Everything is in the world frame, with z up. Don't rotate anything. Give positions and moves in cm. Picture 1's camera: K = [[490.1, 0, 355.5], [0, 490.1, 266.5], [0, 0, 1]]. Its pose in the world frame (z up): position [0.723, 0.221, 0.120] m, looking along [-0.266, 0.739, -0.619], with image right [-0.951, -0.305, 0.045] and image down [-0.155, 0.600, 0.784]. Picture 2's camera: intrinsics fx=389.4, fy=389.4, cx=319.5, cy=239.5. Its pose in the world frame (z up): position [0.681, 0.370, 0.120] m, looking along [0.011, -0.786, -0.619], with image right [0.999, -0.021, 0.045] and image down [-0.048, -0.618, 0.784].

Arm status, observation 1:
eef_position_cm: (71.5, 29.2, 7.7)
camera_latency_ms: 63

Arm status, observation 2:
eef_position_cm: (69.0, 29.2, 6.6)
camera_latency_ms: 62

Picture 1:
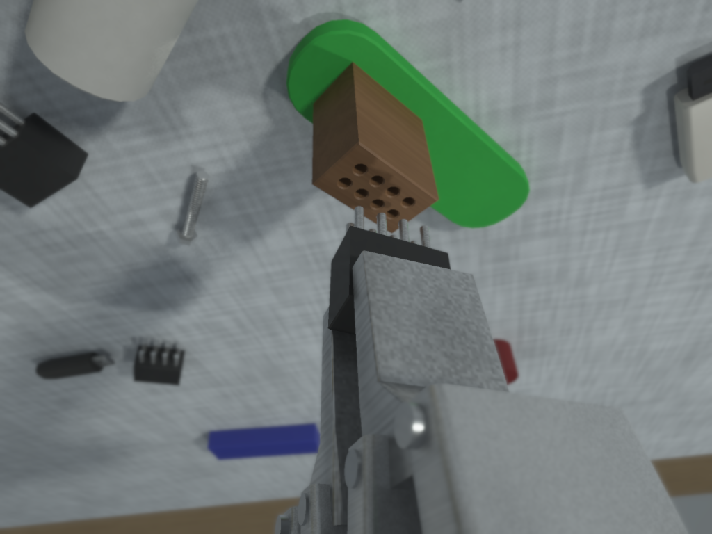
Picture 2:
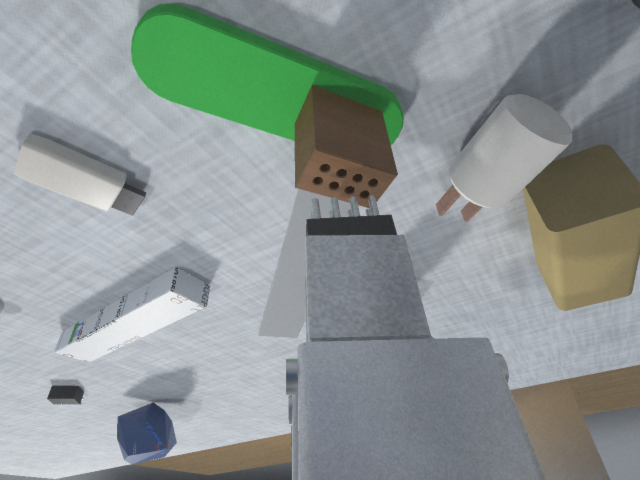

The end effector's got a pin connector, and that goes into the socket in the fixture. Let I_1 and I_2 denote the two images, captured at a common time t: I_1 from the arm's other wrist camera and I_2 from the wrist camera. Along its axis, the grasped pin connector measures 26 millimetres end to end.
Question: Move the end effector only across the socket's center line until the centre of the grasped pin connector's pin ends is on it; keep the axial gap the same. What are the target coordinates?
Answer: (69.2, 29.2, 6.6)
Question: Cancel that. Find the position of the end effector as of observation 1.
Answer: (71.5, 29.2, 7.7)
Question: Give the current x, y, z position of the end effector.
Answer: (69.0, 29.2, 6.6)
